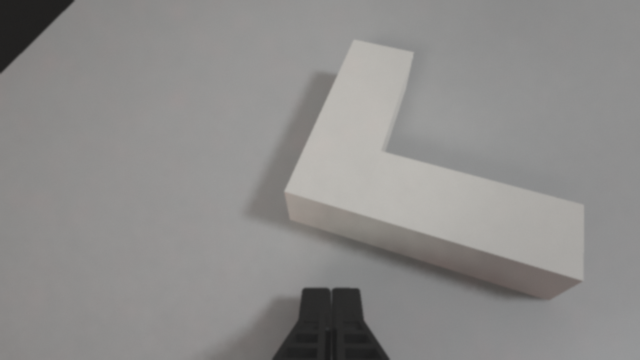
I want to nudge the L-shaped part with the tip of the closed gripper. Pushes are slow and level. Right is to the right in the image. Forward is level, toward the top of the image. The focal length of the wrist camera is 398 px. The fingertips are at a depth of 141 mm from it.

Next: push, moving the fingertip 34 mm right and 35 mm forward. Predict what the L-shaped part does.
It slides, and turns counterclockwise by about 15° (seen from above).

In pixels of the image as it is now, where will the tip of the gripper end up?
(414, 217)
